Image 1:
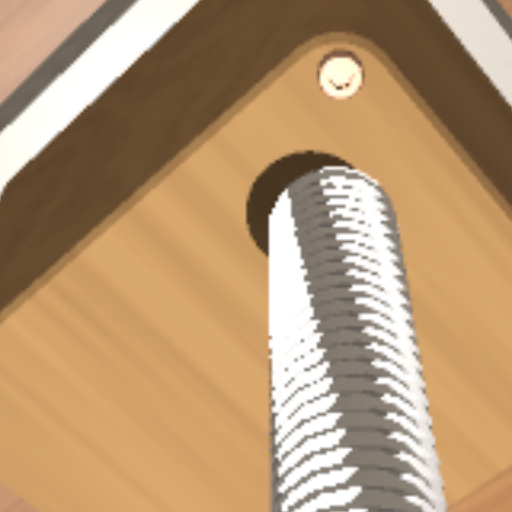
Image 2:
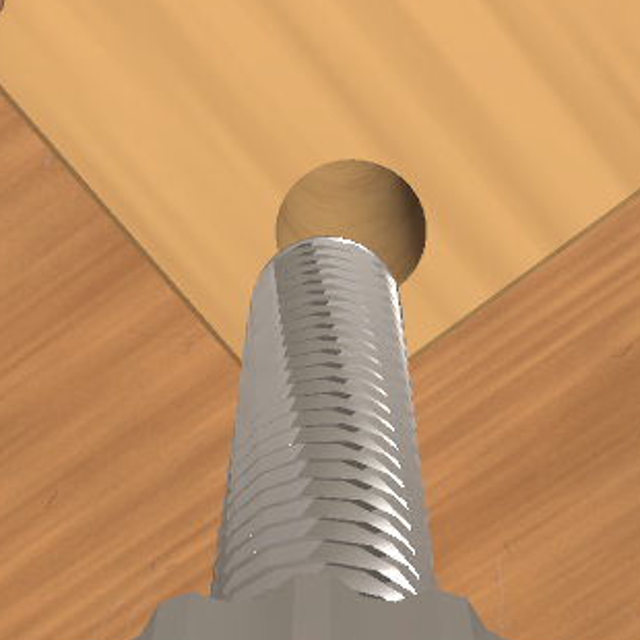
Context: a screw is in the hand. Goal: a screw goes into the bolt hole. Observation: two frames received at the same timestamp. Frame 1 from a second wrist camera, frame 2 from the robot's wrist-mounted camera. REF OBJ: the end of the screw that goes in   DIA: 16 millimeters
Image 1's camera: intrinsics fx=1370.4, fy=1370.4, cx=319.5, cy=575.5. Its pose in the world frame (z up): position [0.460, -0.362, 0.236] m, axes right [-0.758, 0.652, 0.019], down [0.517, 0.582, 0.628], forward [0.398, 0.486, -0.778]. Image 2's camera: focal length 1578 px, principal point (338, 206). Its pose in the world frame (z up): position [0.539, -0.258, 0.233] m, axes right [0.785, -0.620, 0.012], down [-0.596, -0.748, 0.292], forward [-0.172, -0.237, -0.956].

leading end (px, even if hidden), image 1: (333, 226)
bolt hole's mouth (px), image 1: (310, 213)
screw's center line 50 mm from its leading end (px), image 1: (352, 456)
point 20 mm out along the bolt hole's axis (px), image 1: (312, 283)
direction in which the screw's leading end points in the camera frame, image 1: [-0.03, -0.63, 0.78]
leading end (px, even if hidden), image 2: (326, 304)
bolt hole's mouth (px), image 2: (351, 232)
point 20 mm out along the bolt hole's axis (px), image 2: (355, 294)
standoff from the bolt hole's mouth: 12.6 mm
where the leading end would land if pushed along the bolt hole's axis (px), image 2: (325, 264)
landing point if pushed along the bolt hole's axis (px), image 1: (330, 184)
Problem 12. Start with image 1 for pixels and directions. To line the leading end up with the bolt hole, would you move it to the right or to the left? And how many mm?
left, 2.9 mm
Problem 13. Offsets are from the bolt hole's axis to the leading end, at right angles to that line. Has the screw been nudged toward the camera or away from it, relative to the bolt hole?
Toward it
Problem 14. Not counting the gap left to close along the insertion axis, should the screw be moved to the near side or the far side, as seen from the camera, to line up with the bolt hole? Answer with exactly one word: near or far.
far
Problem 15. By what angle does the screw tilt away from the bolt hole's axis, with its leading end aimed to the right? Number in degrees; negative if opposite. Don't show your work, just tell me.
-0.5
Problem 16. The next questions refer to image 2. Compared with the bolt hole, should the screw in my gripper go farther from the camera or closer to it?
It should go closer to the camera.
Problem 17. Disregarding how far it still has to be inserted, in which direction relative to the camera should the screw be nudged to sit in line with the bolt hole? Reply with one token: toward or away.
toward
